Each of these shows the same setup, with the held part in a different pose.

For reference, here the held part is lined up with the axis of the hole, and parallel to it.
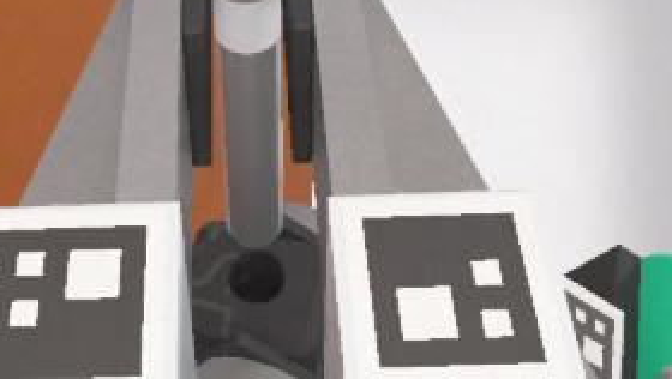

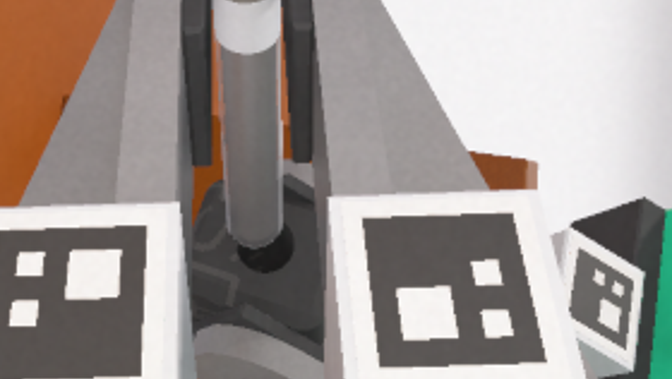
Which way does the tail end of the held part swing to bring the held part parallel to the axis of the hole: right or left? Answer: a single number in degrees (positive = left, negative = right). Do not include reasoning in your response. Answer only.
1
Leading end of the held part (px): (254, 224)
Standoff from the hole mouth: 5 mm

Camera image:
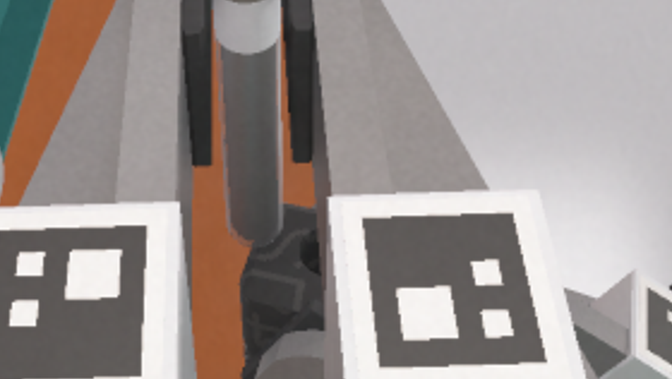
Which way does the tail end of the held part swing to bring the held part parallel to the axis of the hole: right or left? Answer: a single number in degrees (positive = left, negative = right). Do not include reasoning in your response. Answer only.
1
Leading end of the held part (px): (254, 224)
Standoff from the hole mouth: 2 mm

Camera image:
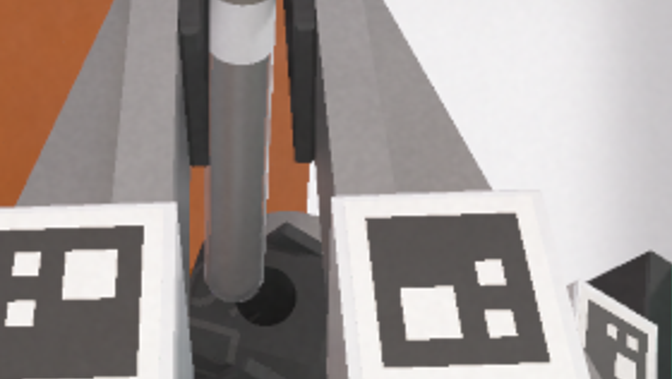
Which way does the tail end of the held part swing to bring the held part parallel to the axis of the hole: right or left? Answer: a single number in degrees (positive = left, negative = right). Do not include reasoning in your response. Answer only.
3
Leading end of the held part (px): (233, 279)
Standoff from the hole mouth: 4 mm

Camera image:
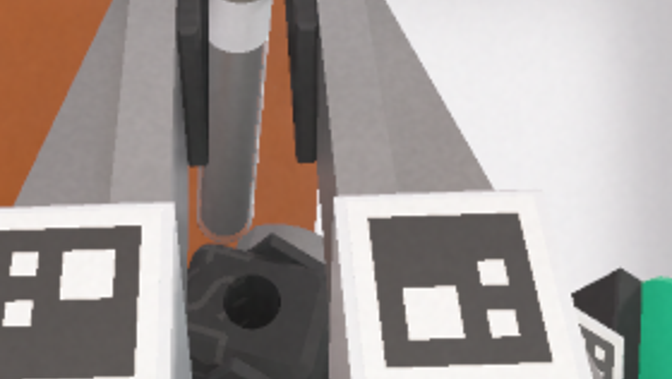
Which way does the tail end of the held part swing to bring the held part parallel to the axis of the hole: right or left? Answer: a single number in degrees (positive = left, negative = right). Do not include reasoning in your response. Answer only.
4
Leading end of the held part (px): (224, 220)
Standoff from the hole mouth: 15 mm

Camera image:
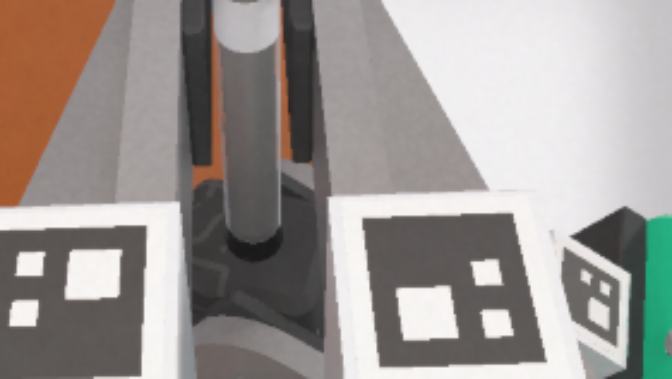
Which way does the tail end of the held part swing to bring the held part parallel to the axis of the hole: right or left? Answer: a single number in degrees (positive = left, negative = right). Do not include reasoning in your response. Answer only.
0
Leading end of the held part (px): (253, 220)
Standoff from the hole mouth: 4 mm

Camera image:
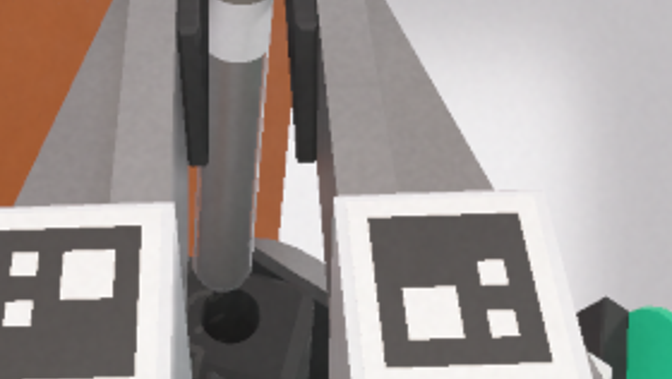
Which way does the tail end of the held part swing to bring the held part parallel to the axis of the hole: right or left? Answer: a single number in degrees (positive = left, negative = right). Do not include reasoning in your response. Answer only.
2
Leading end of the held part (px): (221, 268)
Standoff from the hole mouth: 11 mm
